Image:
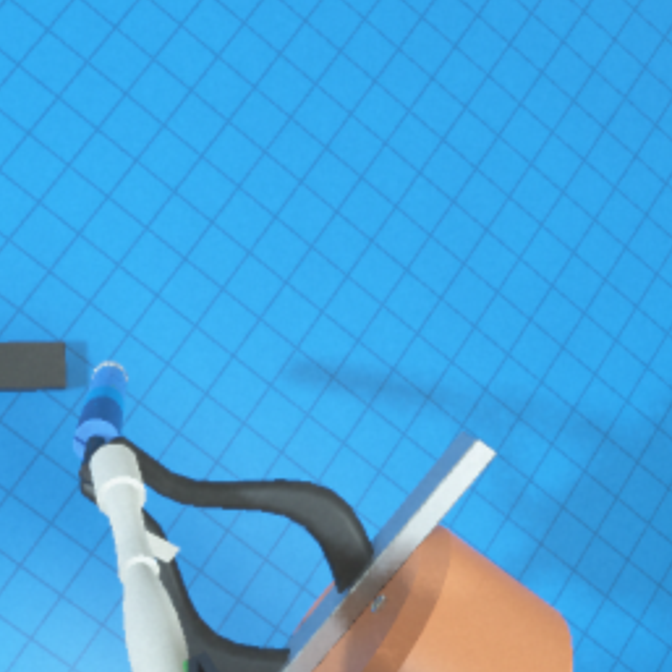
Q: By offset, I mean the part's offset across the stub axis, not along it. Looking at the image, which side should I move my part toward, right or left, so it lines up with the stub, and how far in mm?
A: Left, 5.2 mm
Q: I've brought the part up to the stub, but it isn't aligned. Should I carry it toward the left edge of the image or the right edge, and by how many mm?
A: The left edge, 5.2 mm
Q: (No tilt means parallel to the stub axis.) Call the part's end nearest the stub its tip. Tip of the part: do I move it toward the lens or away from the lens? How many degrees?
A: Away from the lens, 14.5°
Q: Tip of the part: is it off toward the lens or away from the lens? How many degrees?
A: Toward the lens, 14.5°
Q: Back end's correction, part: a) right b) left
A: b
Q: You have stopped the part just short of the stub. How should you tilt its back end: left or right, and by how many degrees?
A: Left, 11.3°
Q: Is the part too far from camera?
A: No
